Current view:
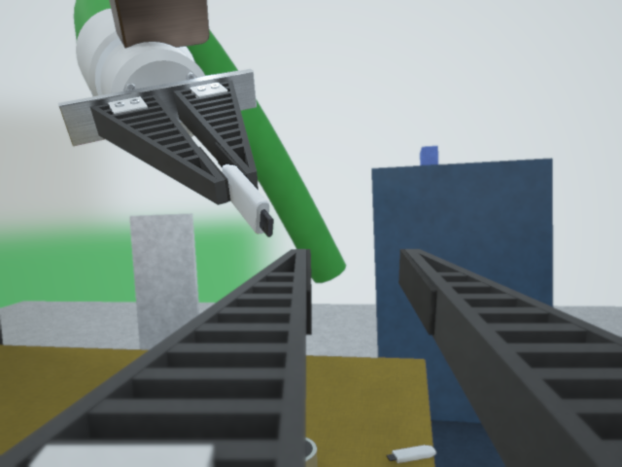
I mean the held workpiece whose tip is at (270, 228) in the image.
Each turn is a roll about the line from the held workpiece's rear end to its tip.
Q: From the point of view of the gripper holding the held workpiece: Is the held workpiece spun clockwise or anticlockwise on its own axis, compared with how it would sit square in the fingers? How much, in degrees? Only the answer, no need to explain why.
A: anticlockwise, 8°

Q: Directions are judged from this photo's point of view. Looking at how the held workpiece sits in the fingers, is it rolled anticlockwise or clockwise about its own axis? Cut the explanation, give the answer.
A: clockwise

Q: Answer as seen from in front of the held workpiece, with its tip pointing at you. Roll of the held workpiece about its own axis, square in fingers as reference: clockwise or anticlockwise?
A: clockwise
